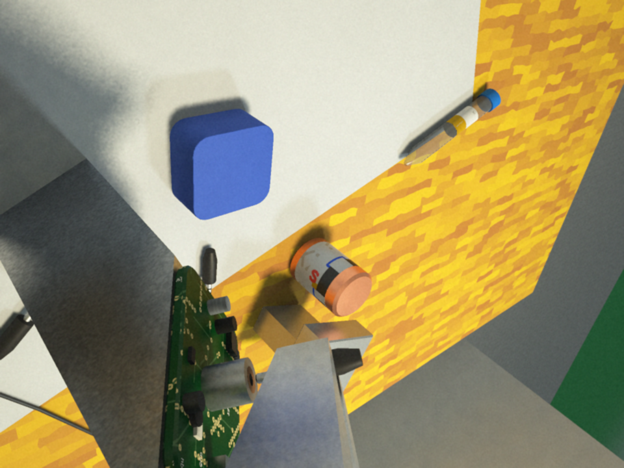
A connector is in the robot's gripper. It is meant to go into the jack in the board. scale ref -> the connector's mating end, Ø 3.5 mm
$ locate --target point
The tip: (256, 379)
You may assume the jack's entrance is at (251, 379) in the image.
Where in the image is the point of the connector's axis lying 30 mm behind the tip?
(342, 360)

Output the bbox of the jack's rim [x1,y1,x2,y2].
[249, 373, 253, 386]

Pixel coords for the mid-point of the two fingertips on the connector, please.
(309, 362)

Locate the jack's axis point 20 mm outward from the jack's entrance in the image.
(308, 367)

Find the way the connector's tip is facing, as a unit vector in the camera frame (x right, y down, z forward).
[-0.97, 0.23, 0.10]

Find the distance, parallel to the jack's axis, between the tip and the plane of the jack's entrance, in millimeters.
2 mm

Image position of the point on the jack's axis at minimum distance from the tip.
(256, 378)

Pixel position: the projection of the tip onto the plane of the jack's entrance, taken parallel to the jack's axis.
(251, 380)
